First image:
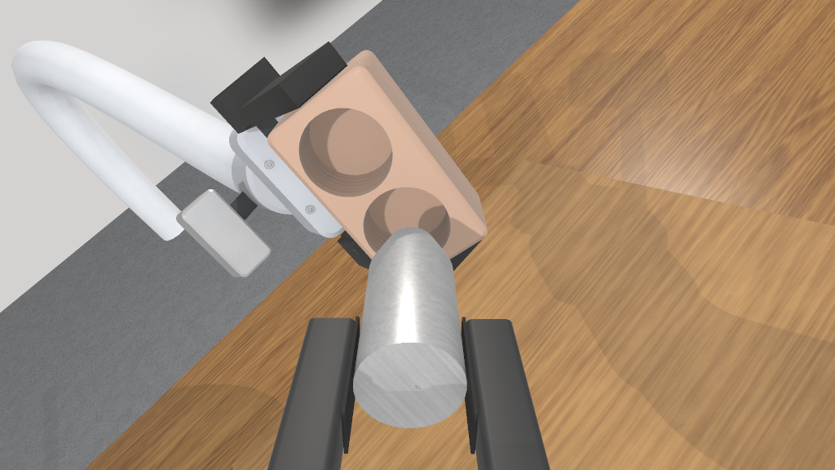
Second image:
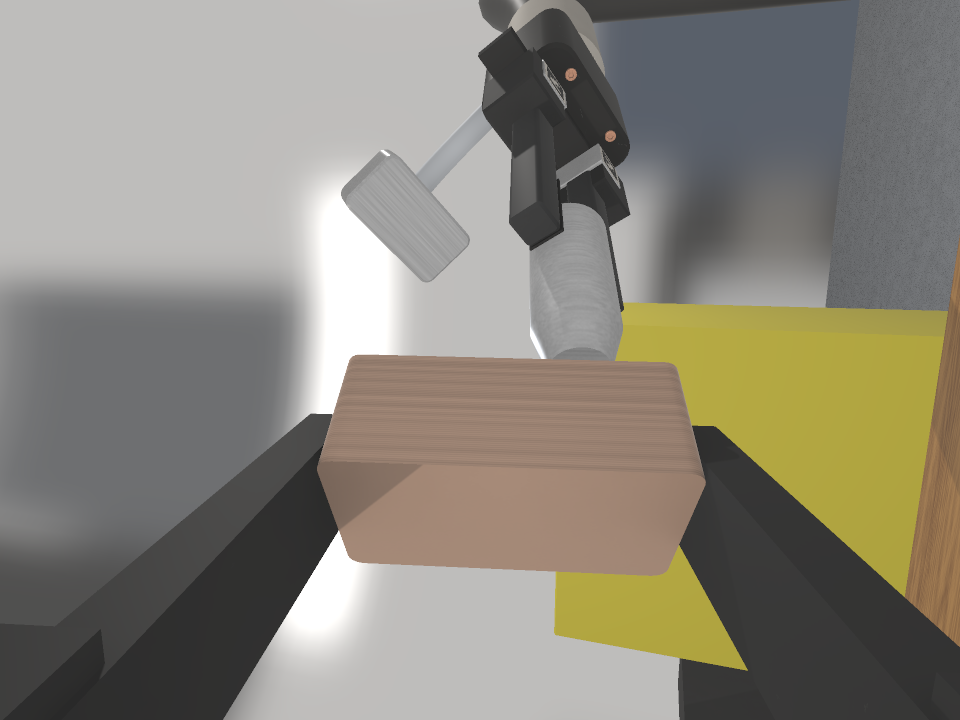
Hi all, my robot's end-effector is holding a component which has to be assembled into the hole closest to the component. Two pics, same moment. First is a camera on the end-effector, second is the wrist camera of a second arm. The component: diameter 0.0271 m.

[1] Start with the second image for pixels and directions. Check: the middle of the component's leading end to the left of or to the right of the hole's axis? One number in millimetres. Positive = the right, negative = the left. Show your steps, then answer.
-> Tip at [579, 370], hole at [576, 409]
Gap along the axis ≈ 14.7 mm
Pushed straight in, it lands at [583, 411]
Its miss has a component of 7.1 px to the right
Scale that way ≈ 3.94 px/mm
Offset = 7.1 / 3.94 = 1.8 mm
Answer: 1.8

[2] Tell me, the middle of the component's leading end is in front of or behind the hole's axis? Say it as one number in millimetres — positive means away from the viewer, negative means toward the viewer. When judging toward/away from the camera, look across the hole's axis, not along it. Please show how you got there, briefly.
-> The second image: tip at [579, 370], hole at [576, 409]
The first image: tip at [411, 249], hole at [406, 227]
Let g be the gap along the axis, d the offset away from the second image's camera, and s the offset to the right in the second image
s ≈ 1.8 mm
In the second image it looks 10.5 mm out along the axis: 0.76 g - 0.65 d = 10.5
In the first image it looks 1.8 mm across the axis (right is positive): 0.87 d + 0.5 s = 1.8
Solving: g = 14.7 mm, d = 1.0 mm
Answer: 1.0
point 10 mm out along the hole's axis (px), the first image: [406, 240]
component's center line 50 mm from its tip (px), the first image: [410, 343]
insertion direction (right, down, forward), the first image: [0.00, -0.47, 0.88]
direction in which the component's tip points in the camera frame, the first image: [-0.01, -0.47, 0.88]
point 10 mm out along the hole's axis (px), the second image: [573, 381]
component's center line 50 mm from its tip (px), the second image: [569, 264]
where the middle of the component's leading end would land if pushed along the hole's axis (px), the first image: [411, 230]

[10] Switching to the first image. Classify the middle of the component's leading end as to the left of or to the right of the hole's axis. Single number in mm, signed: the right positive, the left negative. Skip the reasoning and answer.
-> 1.7

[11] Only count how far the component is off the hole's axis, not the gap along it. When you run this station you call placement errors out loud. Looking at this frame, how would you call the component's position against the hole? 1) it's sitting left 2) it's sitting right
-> 2
